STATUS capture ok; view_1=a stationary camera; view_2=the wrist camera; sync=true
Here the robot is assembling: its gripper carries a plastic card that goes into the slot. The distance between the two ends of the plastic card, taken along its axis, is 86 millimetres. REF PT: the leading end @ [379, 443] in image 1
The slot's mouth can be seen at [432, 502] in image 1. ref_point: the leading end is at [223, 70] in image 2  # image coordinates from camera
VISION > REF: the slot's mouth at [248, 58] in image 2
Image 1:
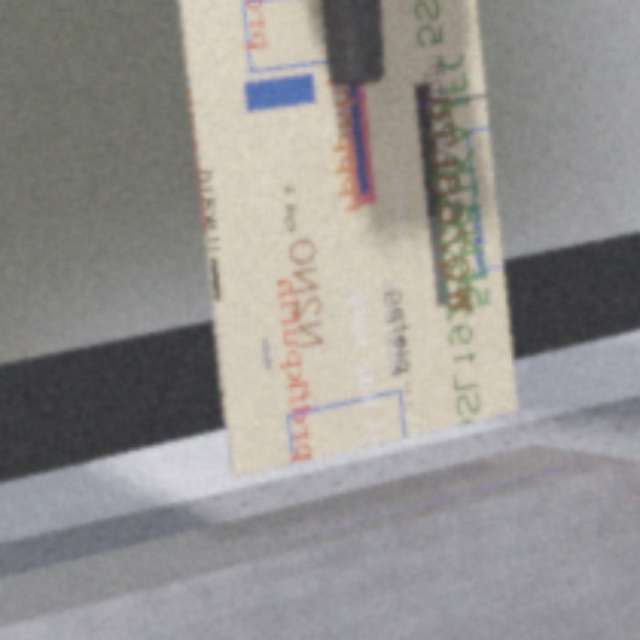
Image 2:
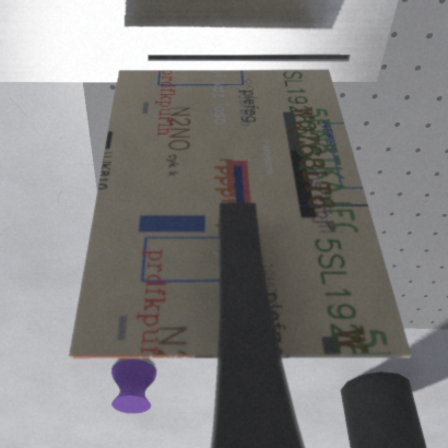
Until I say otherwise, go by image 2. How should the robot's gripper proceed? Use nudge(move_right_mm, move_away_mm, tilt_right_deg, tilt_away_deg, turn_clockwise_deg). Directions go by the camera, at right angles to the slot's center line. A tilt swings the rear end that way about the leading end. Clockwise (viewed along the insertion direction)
nudge(6.7, 3.4, 0, 1, 0)
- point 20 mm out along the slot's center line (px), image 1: [420, 376]
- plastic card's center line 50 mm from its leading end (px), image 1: [345, 125]
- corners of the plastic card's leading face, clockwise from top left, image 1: [239, 475], [507, 412], [510, 413], [242, 476]
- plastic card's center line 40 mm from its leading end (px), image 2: [229, 170]
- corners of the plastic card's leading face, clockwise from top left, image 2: [124, 69], [323, 68], [322, 72], [124, 72]
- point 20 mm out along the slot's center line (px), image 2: [252, 100]
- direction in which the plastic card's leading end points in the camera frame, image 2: [0.00, -0.75, 0.67]
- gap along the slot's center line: 10.6 mm
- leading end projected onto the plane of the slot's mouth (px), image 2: [222, 49]
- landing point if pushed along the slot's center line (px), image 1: [386, 509]
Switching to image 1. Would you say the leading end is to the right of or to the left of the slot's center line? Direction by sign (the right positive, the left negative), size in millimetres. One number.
-7.3
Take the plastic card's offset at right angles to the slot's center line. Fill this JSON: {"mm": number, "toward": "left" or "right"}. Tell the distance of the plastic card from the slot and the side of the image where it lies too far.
{"mm": 7.3, "toward": "left"}
